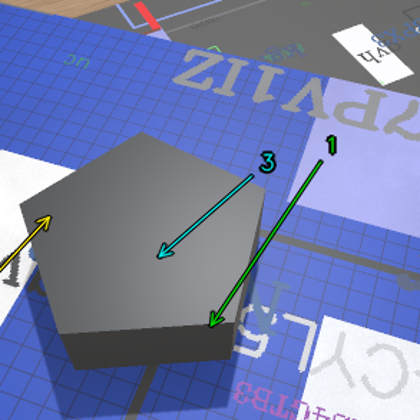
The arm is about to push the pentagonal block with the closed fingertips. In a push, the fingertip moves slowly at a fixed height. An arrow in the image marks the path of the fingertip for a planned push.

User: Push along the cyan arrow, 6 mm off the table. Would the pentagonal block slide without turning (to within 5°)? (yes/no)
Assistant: yes
